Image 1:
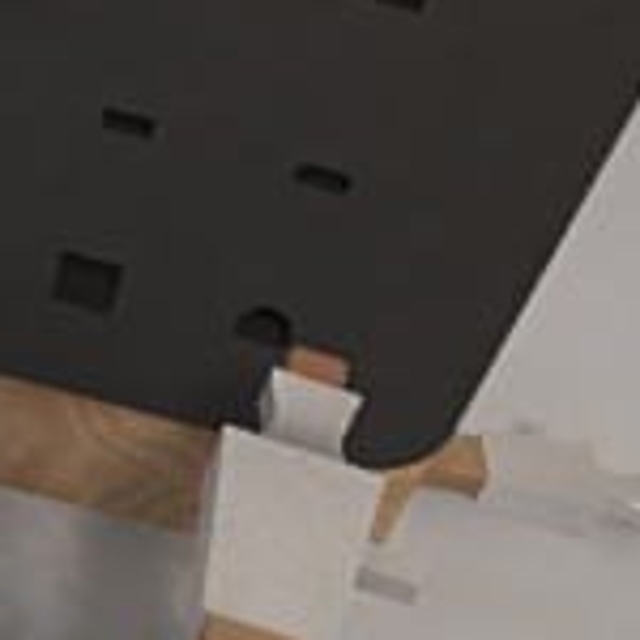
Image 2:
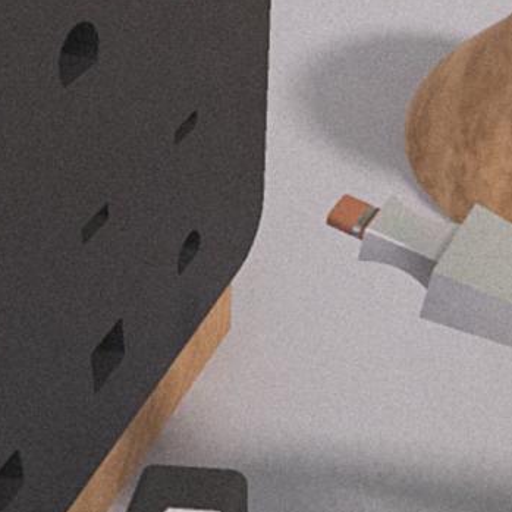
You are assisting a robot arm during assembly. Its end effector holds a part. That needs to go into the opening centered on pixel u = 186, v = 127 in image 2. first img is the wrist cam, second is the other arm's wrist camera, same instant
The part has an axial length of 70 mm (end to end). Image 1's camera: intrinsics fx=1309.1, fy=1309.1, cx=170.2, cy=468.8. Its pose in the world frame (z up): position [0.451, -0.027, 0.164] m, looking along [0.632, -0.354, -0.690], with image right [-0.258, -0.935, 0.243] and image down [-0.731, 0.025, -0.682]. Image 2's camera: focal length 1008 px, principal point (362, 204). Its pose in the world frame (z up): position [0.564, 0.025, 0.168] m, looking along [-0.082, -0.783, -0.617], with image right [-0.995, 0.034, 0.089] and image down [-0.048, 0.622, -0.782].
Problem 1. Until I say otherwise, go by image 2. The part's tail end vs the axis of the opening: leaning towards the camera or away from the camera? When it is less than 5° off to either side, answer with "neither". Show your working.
Tip at (335, 208)
20 mm back along its center line: (451, 260)
If it were straight, that would be at (457, 245)
The difference has a component of 0.1 px towards the camera
At about 0.79 px/mm, that's 0.1 / 0.79 = 0.1 mm
Its tail end leans asin(0.1 / 20) = 0° that way
Final answer: neither
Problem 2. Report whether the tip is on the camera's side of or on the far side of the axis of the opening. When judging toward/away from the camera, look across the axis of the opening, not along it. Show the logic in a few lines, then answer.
Image 2: tip at (335, 208), opening at (186, 127)
Image 1: tip at (317, 361), opening at (322, 179)
Let g be the gap along the axis, d the offset away from image 2's camera, and s the offset downward in image 2
s ≈ 5.5 mm
In image 2 it looks 25.7 mm out along the axis: 0.92 g + 0.39 d - 0.01 s = 25.7
In image 1 it looks 0.5 mm across the axis (right is positive): 0.57 d - 0.82 s = 0.5
Solving: g = 24.3 mm, d = 8.8 mm
Final answer: Far side
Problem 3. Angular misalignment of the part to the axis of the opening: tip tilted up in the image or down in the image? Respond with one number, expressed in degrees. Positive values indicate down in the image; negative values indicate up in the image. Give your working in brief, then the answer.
Tip at (335, 208)
20 mm back along its center line: (451, 260)
If it were straight, that would be at (457, 245)
The difference has a component of 16.4 px down in the image
At about 6.54 px/mm, that's 16.4 / 6.54 = 2.5 mm
Its tail end leans asin(2.5 / 20) = 7° that way, so its tip points up in the image
Final answer: -7
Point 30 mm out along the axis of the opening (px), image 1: (315, 321)
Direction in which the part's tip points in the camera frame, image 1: [0.21, -0.72, 0.66]
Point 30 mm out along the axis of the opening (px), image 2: (368, 180)
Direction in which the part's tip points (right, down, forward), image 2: [-0.89, -0.39, 0.22]
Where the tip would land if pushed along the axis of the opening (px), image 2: (196, 167)
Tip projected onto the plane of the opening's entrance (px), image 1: (323, 247)
